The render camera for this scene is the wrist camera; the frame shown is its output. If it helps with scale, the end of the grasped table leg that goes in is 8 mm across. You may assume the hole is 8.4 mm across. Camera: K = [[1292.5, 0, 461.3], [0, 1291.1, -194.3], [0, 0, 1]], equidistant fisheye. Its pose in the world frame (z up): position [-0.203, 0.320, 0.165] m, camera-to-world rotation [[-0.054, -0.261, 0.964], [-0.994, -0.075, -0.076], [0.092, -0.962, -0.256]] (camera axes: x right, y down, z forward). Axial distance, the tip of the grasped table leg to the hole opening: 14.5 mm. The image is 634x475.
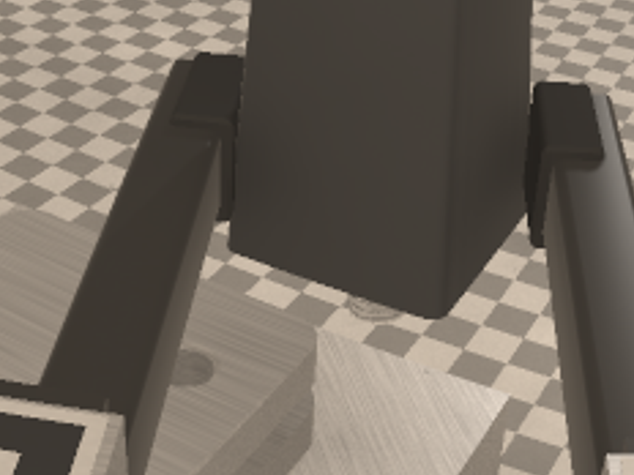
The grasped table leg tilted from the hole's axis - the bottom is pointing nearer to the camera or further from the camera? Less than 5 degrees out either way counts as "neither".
neither
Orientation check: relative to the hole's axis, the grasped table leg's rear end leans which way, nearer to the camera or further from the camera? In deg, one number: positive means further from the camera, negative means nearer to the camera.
1
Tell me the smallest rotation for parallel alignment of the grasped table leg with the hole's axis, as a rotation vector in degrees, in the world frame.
[1, -1, 0]
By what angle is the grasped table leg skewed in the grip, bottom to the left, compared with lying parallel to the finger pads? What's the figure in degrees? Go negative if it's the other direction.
-1
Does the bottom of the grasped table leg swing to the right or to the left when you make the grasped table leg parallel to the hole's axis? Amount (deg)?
1 degree left
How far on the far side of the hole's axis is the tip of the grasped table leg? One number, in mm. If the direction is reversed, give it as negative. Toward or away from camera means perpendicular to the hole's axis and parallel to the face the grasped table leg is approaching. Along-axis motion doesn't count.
-3.7
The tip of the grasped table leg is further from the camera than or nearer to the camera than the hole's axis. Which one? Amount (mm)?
3.7 mm nearer
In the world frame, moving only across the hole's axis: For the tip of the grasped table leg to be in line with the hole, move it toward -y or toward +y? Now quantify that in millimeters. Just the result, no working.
26.1 mm +y
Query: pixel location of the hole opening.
[184, 364]
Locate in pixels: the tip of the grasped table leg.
[376, 308]
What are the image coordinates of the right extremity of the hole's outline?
[214, 365]
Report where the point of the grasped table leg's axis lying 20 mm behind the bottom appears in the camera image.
[384, 182]
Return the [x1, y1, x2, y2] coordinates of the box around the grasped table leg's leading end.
[348, 291, 405, 325]
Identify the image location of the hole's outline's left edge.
[155, 362]
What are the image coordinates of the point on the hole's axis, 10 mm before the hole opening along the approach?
[183, 309]
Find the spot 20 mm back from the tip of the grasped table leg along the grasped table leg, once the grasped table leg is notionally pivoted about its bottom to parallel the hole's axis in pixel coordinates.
[386, 183]
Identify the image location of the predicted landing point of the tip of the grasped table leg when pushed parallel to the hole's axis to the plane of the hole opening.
[370, 388]
